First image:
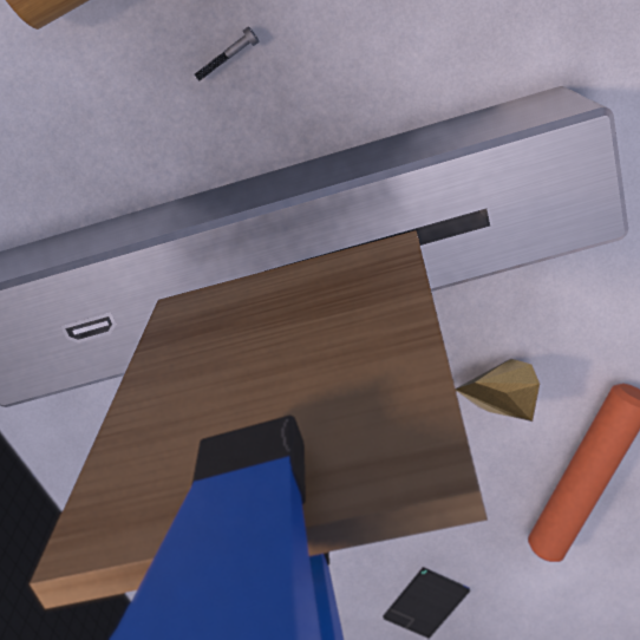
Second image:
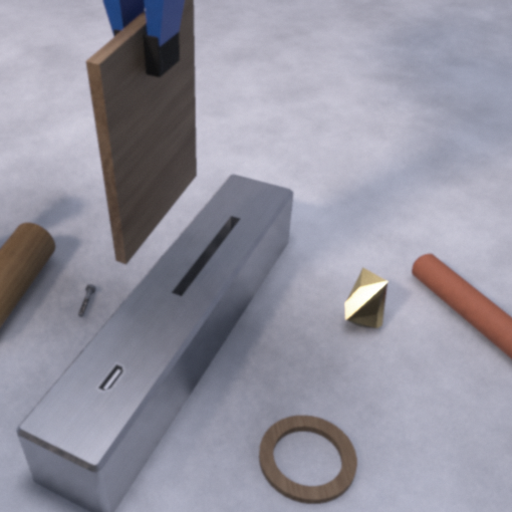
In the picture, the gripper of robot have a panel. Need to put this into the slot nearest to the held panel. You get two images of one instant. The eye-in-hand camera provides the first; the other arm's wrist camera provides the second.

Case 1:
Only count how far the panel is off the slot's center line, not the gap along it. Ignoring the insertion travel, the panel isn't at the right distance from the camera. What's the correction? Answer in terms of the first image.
Move it farther from the camera.
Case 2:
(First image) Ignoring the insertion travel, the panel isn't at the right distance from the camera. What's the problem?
It's too close to the camera.
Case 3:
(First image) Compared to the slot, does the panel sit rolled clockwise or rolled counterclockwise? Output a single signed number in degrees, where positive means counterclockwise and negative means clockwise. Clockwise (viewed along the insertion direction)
1
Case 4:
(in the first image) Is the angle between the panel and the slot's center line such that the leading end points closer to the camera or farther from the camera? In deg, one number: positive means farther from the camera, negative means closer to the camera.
-2
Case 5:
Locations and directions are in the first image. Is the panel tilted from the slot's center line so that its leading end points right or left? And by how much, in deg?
Right, 3°
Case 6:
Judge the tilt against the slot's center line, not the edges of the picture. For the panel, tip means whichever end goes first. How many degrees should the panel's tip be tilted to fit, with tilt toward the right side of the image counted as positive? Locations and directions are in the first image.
-3°
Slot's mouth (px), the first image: x=375, y=248
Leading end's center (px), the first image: x=286, y=275
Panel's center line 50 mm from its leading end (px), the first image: x=271, y=388
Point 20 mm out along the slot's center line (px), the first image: x=383, y=274
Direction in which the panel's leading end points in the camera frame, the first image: [0.04, -0.45, 0.89]
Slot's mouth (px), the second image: x=208, y=253
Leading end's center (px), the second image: x=158, y=215
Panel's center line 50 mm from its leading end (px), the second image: x=151, y=120
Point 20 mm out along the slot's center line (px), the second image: x=208, y=221
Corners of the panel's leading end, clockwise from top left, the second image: x=187, y=173, x=196, y=176, x=126, y=265, x=115, y=261
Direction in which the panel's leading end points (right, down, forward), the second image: [0.04, 0.67, 0.74]
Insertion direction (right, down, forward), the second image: [0.04, 0.72, 0.69]
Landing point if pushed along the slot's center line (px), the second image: x=162, y=272
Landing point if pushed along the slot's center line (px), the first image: x=287, y=228
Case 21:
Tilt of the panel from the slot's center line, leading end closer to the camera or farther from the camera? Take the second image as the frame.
Farther
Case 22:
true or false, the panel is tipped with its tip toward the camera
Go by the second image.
false
